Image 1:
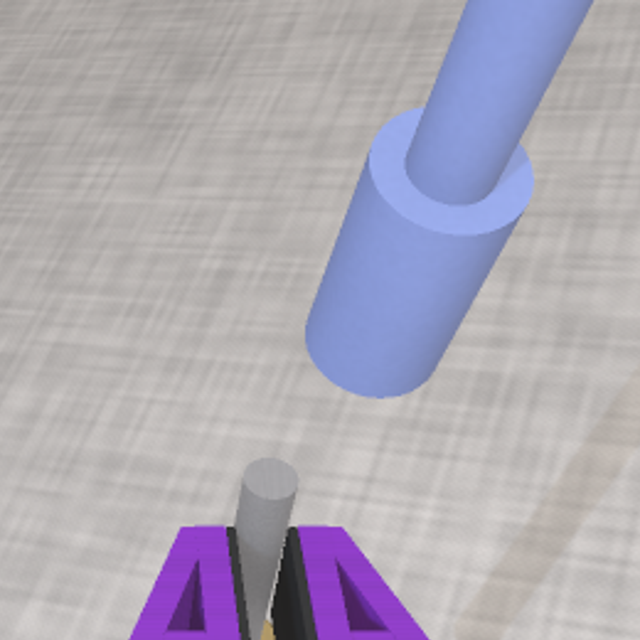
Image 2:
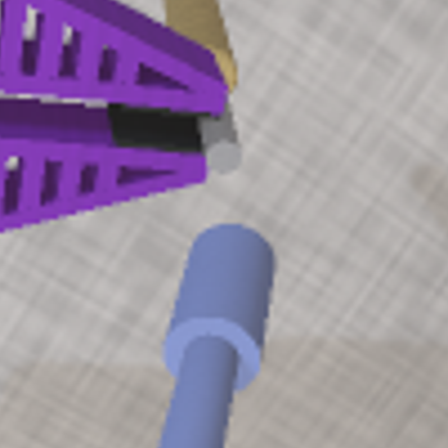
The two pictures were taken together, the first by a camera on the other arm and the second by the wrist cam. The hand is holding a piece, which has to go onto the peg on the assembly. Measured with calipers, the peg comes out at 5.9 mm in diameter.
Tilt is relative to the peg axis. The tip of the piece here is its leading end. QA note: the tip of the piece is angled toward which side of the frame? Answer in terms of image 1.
Left

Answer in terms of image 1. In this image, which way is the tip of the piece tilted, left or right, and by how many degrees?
Left, 5 degrees

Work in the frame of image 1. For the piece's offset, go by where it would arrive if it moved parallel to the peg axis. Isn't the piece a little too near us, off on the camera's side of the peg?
No

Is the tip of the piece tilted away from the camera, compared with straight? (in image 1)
Yes

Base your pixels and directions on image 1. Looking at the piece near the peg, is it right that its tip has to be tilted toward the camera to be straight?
Yes

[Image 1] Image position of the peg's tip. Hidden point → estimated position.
[271, 478]

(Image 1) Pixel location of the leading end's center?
[371, 341]

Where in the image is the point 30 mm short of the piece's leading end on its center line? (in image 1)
[480, 105]

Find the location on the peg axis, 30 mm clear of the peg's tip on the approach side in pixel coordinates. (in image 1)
[319, 253]

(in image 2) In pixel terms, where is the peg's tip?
[223, 157]

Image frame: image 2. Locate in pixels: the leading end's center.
[232, 259]

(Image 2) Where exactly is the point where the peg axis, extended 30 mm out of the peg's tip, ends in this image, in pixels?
[245, 263]

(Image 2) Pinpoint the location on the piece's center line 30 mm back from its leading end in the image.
[204, 389]

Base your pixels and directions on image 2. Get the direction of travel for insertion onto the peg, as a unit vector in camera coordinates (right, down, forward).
[0.01, -0.63, 0.78]

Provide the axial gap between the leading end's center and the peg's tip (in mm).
19 mm

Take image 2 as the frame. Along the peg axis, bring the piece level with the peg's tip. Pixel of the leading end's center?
[220, 196]

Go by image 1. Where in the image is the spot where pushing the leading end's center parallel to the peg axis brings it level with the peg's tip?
[335, 470]
